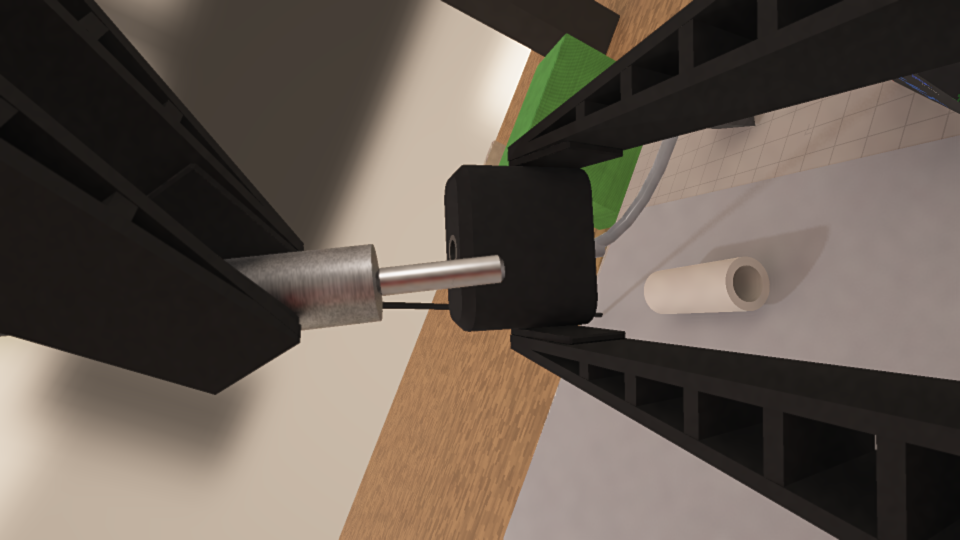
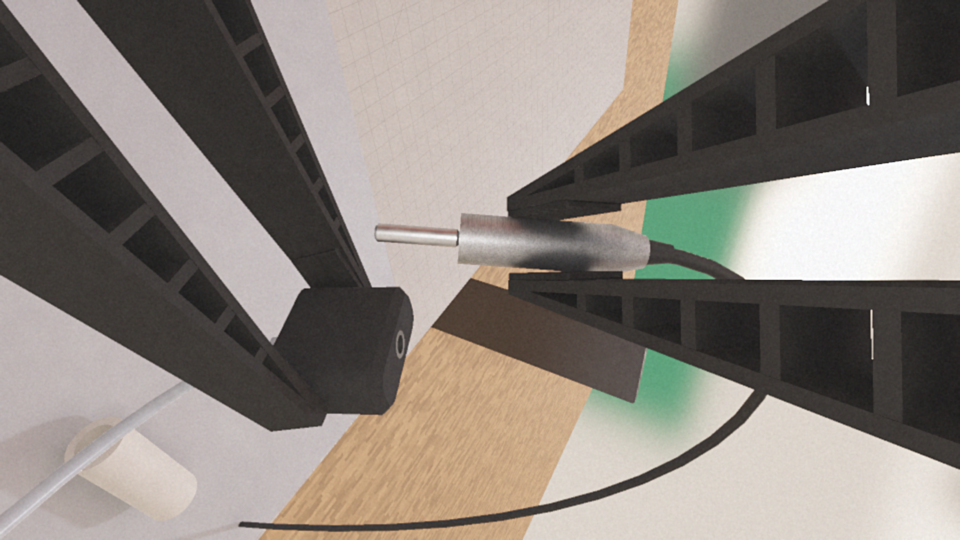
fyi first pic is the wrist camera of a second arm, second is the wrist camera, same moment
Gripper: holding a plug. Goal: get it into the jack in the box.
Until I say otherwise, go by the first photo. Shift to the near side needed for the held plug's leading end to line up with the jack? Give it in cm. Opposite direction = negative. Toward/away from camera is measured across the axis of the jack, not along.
-3.15

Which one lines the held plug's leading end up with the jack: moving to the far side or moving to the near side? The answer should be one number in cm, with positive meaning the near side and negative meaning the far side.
-3.15

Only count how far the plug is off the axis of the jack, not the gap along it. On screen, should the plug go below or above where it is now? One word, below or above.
above

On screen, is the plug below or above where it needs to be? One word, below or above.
below

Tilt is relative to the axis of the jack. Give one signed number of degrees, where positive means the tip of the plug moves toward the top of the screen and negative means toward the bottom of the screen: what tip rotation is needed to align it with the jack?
-5

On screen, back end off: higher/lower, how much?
Lower, 5°

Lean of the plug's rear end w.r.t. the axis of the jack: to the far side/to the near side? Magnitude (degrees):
far side, 11 degrees

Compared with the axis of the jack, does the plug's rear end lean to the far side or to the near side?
far side

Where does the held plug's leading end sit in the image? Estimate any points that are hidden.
(503, 268)

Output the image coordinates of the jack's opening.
(452, 251)

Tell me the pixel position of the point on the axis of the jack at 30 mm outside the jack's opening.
(298, 254)

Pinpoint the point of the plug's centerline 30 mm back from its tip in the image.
(290, 292)

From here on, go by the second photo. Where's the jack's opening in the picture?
(400, 344)

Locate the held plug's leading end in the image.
(375, 232)

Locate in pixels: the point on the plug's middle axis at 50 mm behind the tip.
(606, 249)

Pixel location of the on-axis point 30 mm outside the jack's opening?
(521, 344)

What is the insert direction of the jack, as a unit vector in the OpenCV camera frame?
[-0.99, 0.02, 0.16]

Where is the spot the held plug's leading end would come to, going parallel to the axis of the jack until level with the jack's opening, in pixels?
(373, 232)

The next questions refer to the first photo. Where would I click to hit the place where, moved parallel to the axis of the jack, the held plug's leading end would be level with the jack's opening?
(505, 268)

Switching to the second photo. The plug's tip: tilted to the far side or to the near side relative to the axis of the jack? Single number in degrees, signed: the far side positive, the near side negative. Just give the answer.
-11

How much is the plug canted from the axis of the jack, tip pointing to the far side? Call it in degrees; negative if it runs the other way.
-11
